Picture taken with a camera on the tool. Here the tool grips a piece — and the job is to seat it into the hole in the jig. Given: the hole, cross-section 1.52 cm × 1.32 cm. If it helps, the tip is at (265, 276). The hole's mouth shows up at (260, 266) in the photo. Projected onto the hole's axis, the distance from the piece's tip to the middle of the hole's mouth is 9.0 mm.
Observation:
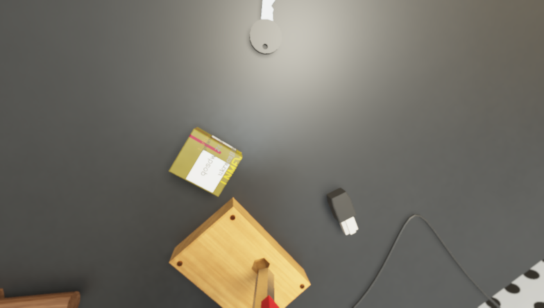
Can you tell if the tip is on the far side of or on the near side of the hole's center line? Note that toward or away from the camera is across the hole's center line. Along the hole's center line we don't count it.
Far side
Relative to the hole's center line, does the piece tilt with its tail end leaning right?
No
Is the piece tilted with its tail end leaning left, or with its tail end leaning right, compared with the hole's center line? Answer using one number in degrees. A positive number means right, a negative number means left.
-8
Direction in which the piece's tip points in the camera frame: [0.00, 0.00, 1.00]
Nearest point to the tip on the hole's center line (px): (262, 273)
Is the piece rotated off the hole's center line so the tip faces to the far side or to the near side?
Far side
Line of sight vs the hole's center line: 36 degrees
